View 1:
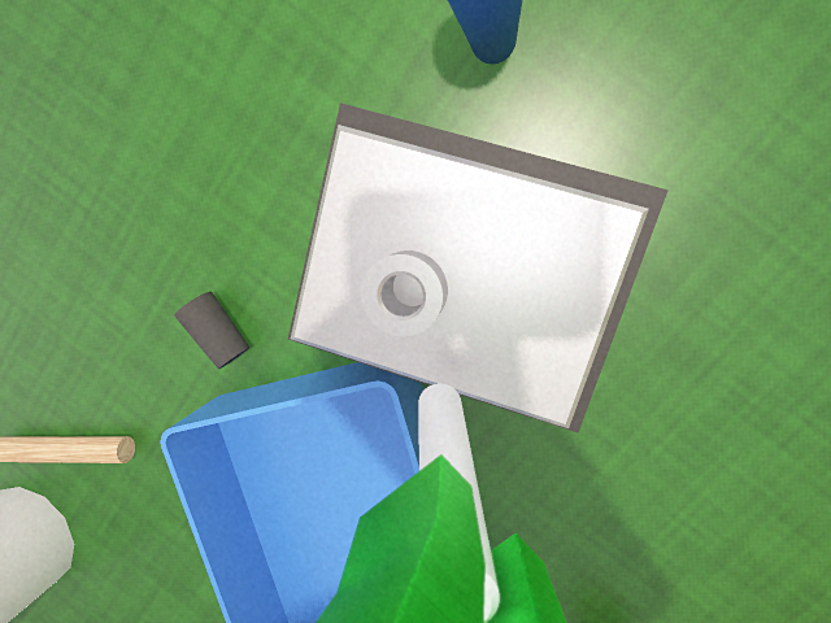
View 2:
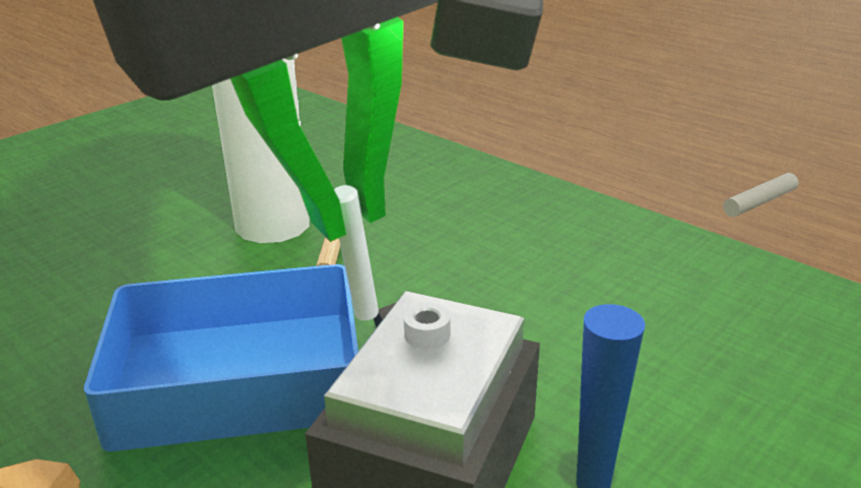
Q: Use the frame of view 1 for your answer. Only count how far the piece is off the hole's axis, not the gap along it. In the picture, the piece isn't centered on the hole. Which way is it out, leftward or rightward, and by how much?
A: Rightward, 13 mm

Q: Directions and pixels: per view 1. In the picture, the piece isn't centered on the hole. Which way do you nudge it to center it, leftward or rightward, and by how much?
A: Leftward, 13 mm

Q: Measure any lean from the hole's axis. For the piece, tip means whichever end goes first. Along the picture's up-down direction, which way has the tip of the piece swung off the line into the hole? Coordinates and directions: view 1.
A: Upward

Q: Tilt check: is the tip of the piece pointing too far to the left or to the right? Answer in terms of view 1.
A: left

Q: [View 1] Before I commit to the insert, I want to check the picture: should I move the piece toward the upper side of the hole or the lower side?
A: Move it toward the upper side in the picture.
